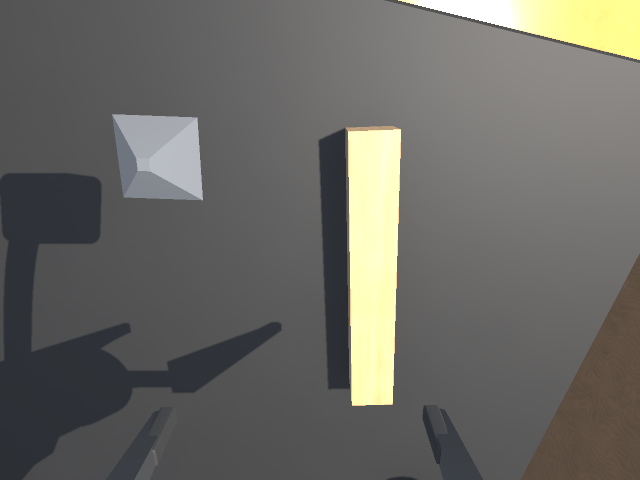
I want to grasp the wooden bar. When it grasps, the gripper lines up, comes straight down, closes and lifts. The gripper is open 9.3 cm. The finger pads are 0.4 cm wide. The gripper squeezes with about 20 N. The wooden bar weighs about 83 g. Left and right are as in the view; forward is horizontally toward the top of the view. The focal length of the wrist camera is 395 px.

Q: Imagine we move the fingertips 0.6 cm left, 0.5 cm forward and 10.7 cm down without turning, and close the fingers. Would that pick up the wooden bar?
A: No.

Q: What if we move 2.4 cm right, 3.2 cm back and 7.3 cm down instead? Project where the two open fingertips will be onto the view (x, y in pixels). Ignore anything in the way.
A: (268, 361) and (429, 360)

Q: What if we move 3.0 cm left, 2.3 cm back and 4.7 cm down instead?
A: (154, 379) and (336, 378)

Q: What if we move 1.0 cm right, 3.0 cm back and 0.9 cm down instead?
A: (217, 453) and (436, 451)

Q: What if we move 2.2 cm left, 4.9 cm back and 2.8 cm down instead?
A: (164, 448) and (354, 447)

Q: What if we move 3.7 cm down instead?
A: (204, 354) and (403, 352)

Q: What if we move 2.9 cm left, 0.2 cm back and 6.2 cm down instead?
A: (163, 328) and (338, 326)

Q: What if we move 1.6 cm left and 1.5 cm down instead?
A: (152, 385) and (375, 383)

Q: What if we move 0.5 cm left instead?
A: (163, 413) and (408, 411)
